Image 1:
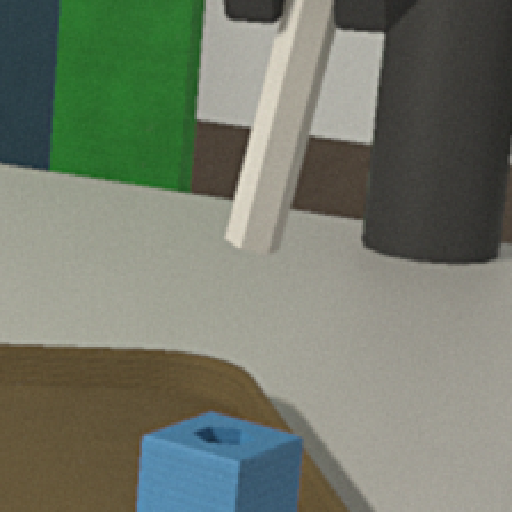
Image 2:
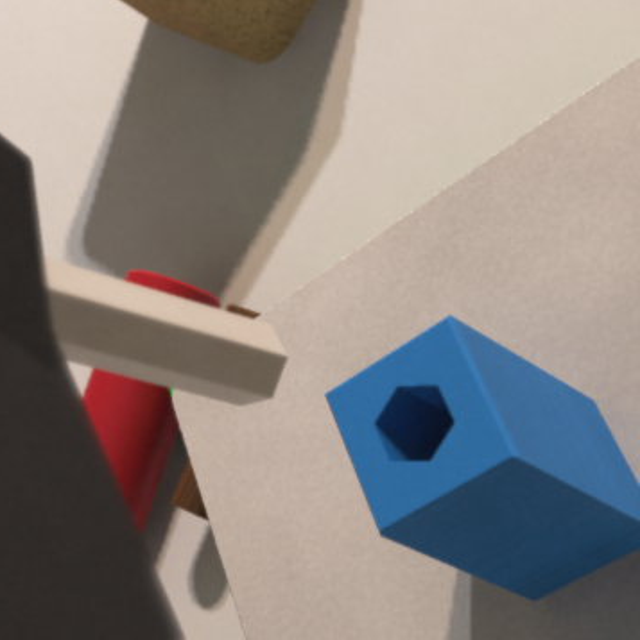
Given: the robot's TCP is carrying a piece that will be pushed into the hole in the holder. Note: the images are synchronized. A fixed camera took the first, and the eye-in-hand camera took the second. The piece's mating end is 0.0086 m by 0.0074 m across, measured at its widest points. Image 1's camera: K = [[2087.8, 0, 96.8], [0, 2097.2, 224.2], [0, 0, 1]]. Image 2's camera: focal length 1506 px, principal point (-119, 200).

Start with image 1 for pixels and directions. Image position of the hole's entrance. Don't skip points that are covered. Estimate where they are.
(223, 435)
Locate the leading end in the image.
(252, 244)
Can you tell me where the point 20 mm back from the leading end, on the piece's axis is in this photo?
(283, 120)
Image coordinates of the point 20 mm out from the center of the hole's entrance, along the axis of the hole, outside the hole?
(234, 310)
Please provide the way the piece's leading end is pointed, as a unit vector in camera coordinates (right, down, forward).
[-0.21, 0.93, 0.30]
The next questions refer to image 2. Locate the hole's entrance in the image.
(413, 423)
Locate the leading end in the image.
(255, 365)
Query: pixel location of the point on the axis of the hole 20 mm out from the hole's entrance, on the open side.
(305, 367)
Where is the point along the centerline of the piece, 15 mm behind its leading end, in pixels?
(136, 332)
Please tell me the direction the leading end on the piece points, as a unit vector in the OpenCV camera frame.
[0.85, 0.26, 0.46]
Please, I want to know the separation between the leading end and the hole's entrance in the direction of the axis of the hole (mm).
29.9
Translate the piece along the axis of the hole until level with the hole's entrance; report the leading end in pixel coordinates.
(425, 449)
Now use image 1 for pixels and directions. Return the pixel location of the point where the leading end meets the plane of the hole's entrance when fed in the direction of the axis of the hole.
(235, 431)
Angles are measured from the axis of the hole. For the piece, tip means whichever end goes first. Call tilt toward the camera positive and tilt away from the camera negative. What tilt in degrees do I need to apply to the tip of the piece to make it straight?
+5°
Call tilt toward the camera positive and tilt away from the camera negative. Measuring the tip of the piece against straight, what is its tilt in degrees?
-5°
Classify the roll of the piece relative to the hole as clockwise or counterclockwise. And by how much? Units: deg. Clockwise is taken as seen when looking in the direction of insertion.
7° counterclockwise
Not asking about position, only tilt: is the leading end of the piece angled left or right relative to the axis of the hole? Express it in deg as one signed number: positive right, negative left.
-9
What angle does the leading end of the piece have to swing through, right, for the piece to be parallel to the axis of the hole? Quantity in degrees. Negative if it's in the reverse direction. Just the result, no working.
9
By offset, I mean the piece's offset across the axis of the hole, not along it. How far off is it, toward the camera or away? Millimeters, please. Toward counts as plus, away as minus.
-3.0 mm
